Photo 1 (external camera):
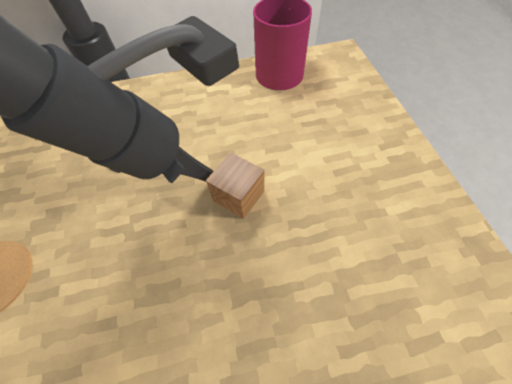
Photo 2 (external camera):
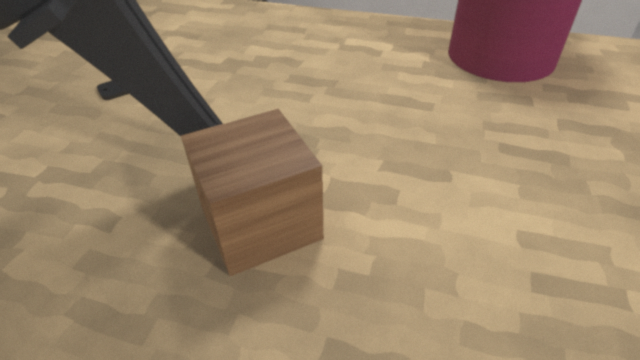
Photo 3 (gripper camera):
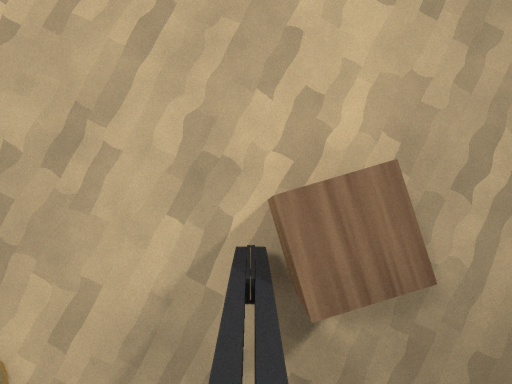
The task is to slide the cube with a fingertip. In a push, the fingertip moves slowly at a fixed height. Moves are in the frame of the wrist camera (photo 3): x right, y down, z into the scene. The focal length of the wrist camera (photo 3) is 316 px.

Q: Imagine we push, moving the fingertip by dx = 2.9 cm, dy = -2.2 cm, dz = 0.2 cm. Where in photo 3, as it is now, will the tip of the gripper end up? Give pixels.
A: [304, 213]

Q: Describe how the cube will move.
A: It slides, and turns clockwise by about 15° (seen from above).

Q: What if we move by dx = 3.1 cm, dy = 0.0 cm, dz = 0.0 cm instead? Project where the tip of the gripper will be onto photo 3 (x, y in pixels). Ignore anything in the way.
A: [309, 256]
